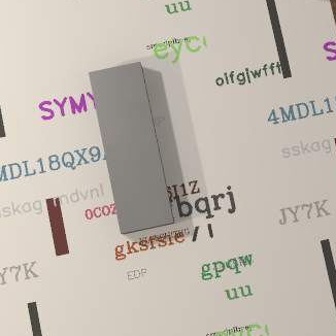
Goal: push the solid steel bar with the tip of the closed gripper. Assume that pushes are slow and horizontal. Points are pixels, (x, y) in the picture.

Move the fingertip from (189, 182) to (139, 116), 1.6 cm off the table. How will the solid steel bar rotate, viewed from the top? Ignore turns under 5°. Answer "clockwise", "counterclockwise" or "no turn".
counterclockwise

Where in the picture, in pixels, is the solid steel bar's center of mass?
(131, 148)

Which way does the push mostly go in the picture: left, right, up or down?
up
